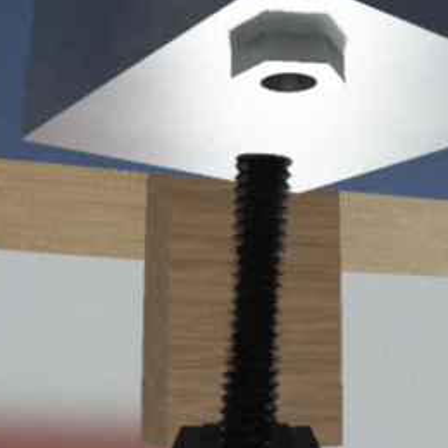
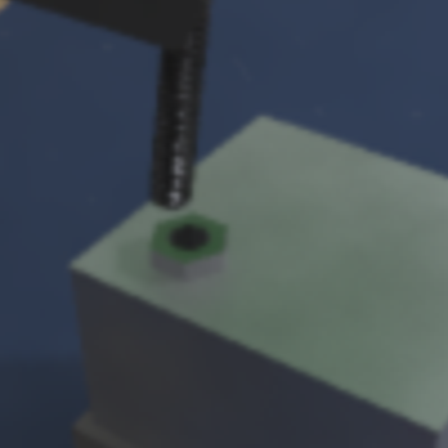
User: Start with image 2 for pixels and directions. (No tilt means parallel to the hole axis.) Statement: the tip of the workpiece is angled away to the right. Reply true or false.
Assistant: false

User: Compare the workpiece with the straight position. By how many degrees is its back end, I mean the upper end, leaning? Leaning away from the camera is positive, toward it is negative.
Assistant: -3°

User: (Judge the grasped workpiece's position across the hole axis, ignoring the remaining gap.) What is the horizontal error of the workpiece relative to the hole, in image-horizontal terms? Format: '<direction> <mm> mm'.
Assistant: left 3.2 mm

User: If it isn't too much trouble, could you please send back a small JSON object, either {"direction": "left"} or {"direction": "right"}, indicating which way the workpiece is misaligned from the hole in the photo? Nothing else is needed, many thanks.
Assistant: {"direction": "left"}

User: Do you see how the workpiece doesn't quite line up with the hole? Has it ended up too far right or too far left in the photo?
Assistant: It's ended up too far left.

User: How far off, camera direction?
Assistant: 3.4 mm too close to the camera.

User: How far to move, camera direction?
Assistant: 3.4 mm away from the camera.

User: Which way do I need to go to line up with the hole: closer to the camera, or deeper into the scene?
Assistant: Deeper into the scene.
